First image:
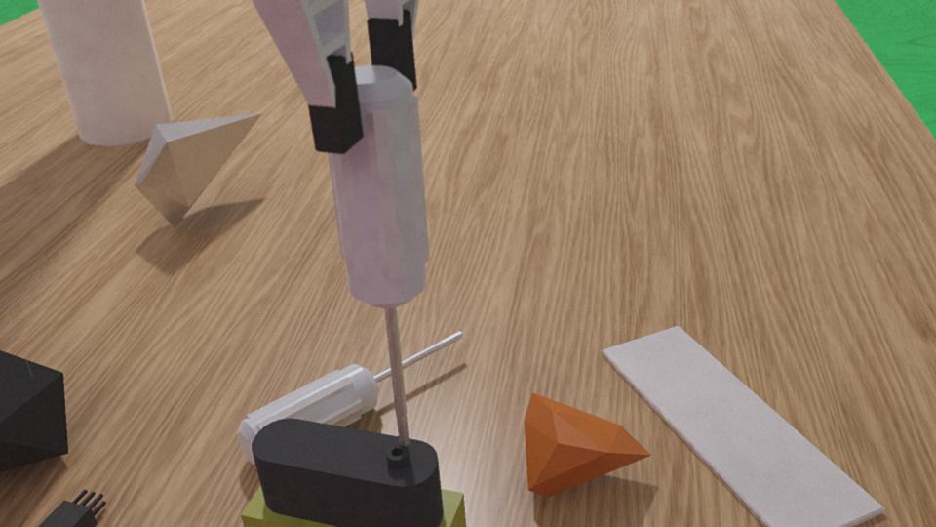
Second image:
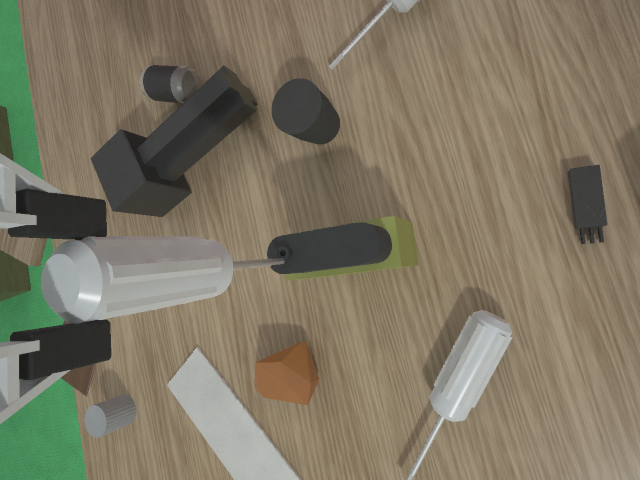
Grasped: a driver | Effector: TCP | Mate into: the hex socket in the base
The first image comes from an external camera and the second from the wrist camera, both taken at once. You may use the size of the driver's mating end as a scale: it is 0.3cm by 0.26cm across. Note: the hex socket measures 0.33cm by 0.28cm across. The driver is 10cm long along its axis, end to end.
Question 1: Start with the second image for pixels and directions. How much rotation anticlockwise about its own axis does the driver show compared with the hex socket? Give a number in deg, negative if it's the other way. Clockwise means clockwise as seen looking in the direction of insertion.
-3
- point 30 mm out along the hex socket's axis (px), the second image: (243, 252)
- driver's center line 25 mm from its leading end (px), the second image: (250, 264)
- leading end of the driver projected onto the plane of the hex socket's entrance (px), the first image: (404, 443)
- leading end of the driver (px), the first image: (404, 442)
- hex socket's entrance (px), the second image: (282, 253)
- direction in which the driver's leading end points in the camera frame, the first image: [0.04, 0.87, 0.49]
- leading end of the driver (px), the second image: (282, 261)
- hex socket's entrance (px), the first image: (397, 451)
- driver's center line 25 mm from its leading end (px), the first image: (396, 366)
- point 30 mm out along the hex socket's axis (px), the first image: (385, 361)
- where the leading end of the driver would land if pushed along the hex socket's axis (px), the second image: (282, 261)
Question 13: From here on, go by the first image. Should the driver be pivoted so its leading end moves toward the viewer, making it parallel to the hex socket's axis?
no
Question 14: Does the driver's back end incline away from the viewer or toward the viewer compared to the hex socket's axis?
away
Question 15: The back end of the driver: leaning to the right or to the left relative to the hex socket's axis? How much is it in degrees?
1° right
